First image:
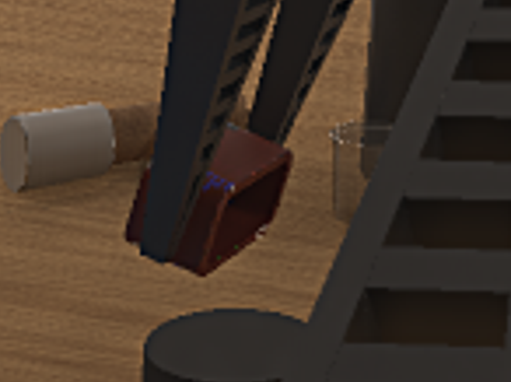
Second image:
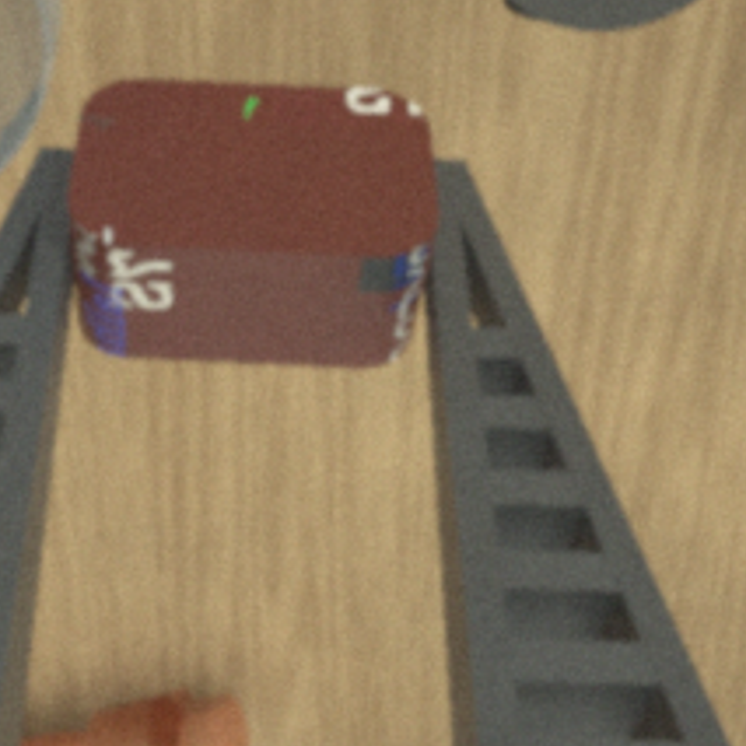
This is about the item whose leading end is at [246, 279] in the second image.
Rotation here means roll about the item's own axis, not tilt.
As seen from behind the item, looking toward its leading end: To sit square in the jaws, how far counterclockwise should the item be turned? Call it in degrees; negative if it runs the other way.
0

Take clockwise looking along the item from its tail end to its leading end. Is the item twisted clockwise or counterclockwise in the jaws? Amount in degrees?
0°

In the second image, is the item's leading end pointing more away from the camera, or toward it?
away
